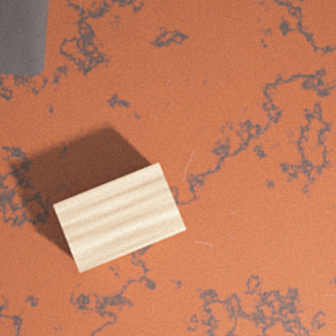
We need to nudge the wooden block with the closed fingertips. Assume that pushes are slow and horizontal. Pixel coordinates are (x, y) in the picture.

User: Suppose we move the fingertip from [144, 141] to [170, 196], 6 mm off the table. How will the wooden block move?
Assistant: It slides, and turns clockwise by about 30° (seen from above).

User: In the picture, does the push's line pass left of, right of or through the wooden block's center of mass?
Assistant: Right of it

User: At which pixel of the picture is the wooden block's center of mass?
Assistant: [120, 217]

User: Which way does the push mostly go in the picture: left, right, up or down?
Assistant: down
